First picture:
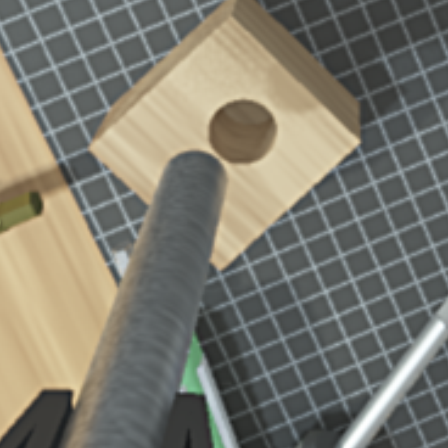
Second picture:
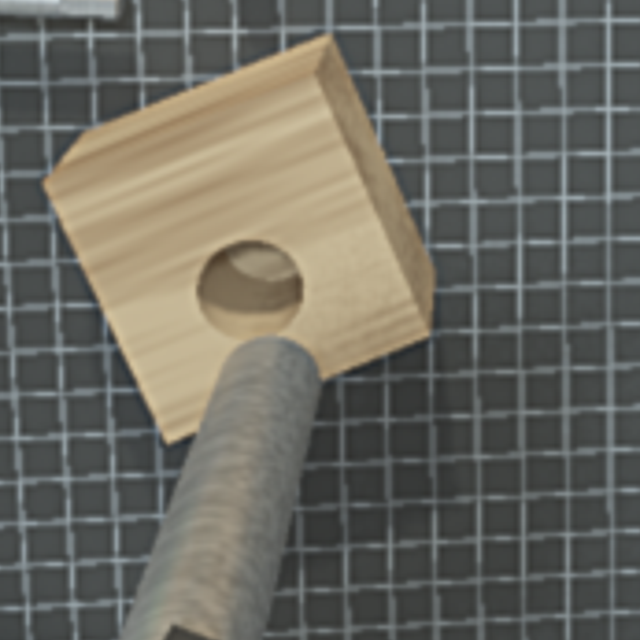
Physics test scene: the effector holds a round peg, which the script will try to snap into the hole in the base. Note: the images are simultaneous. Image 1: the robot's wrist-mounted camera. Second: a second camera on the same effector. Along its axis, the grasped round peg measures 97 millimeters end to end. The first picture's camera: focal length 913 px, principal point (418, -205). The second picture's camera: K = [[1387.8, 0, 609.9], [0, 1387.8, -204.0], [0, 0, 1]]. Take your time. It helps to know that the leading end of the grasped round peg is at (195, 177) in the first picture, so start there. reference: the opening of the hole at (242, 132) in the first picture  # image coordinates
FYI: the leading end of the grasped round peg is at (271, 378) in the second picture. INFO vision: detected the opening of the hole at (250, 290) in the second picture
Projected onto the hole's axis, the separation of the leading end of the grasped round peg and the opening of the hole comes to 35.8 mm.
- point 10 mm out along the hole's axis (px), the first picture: (238, 150)
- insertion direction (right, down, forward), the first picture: [-0.08, -0.12, 0.99]
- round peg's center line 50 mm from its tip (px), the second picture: (201, 611)
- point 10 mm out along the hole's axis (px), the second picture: (240, 318)
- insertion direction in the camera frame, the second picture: [-0.08, -0.12, 0.99]
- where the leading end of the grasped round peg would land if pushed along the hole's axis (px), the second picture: (304, 269)
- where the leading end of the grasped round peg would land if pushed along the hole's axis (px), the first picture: (216, 106)
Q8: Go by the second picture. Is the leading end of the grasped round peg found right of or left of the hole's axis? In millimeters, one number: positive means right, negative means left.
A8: +7.7
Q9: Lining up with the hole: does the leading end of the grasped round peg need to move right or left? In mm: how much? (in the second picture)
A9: left, 7.7 mm
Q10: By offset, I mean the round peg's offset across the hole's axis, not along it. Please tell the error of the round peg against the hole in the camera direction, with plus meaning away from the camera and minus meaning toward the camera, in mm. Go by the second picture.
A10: -6.4 mm
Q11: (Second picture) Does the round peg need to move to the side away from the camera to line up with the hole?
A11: Yes
